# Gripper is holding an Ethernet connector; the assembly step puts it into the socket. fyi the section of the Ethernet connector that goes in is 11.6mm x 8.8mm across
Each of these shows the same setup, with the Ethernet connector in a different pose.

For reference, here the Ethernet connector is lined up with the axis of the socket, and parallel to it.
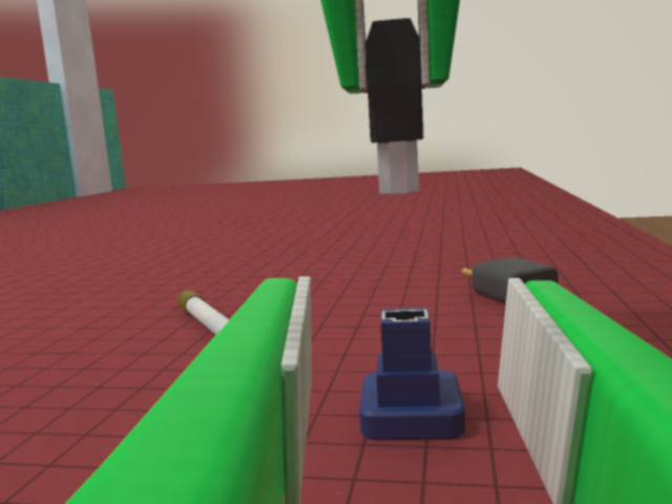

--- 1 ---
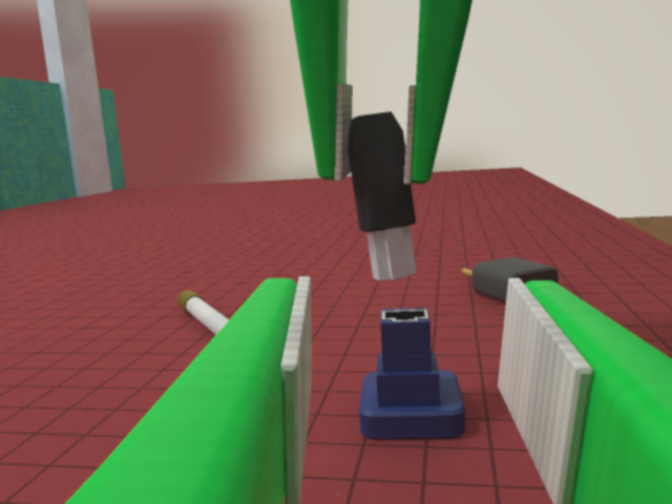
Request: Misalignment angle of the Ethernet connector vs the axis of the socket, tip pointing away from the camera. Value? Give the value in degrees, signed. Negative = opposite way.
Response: -4
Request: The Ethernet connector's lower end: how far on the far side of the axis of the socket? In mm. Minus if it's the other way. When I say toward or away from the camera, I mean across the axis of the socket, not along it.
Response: -2.9
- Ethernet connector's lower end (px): [394, 276]
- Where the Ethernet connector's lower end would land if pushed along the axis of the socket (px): [396, 317]
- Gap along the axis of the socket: 12.8 mm

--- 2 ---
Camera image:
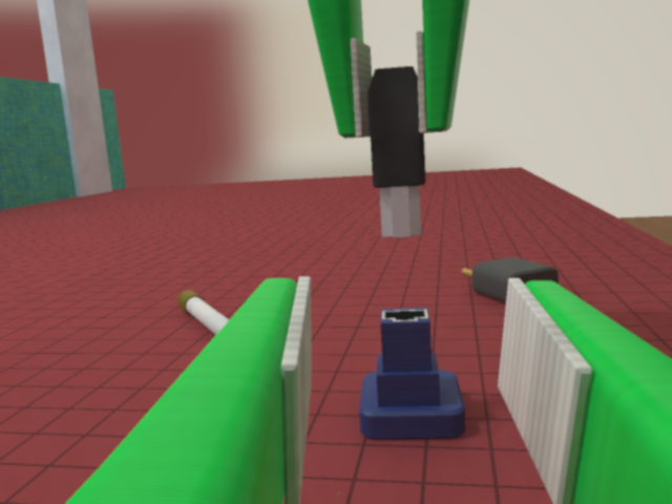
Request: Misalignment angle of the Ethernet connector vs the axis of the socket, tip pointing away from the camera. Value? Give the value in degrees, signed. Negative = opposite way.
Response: 0
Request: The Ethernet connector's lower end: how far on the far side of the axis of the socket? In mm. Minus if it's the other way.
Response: -0.1
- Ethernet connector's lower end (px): [401, 234]
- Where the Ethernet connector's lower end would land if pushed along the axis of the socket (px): [405, 314]
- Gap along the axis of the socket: 25.1 mm

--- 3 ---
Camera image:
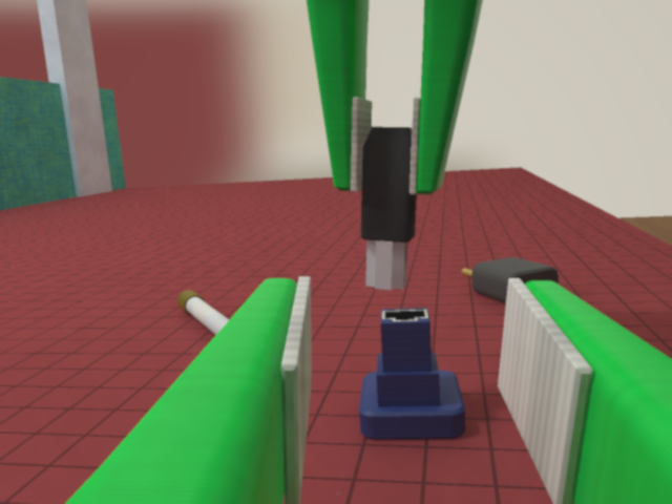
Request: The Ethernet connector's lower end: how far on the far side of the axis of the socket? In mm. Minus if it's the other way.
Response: 1.8
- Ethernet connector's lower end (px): [386, 285]
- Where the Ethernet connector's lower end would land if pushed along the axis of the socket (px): [387, 313]
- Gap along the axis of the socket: 8.9 mm

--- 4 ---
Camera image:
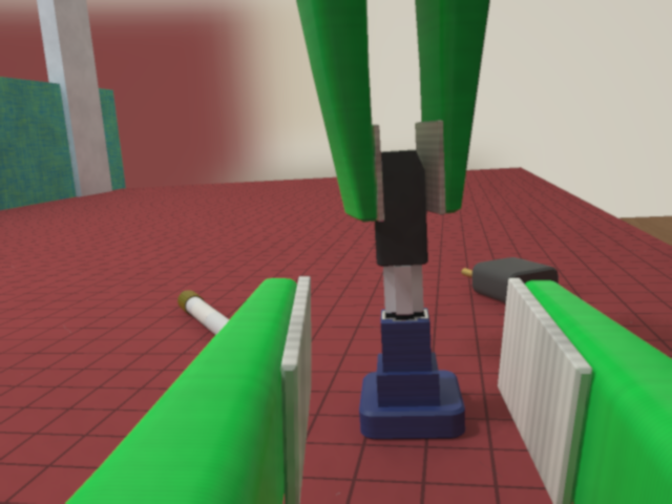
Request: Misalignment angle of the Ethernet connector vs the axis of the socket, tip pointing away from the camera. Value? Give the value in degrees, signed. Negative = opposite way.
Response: 0
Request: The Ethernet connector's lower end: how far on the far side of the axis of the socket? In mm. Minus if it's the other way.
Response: -0.2
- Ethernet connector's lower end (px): [404, 309]
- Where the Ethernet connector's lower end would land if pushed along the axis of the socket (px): [404, 314]
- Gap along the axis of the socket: 1.8 mm

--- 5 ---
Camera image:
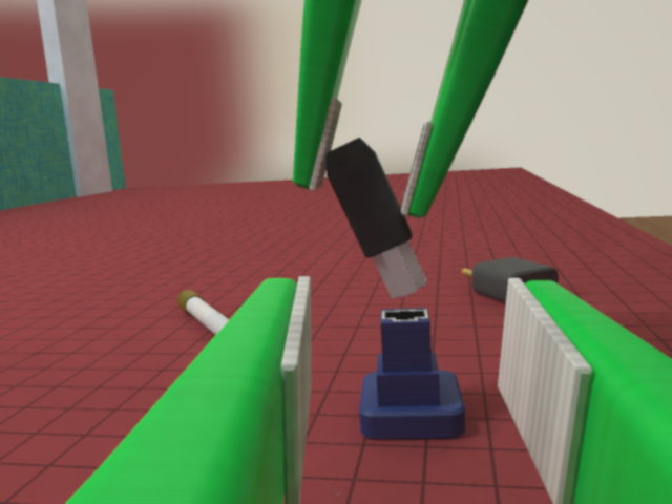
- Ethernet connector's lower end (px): [409, 289]
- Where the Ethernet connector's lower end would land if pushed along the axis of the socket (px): [410, 314]
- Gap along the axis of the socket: 7.9 mm

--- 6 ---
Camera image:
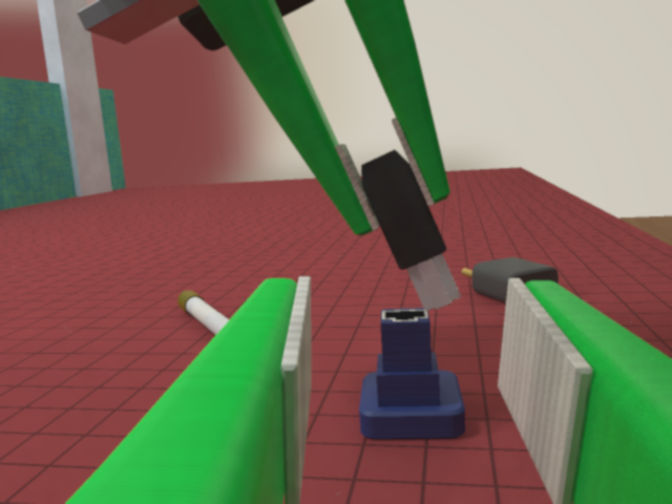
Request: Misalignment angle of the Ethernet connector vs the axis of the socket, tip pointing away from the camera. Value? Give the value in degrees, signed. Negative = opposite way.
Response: 0
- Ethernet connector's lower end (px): [442, 301]
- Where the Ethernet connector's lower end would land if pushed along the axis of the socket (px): [443, 313]
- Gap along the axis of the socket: 3.6 mm

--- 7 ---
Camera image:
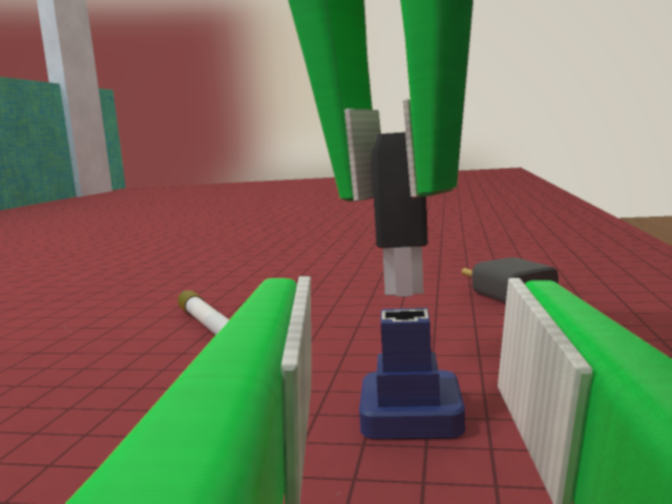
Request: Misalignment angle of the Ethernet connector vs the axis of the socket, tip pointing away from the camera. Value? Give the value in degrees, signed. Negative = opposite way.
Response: 0
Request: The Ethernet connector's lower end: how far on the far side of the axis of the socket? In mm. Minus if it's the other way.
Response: 0.2
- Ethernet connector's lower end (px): [404, 292]
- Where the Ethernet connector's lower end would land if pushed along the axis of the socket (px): [405, 314]
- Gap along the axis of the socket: 7.1 mm
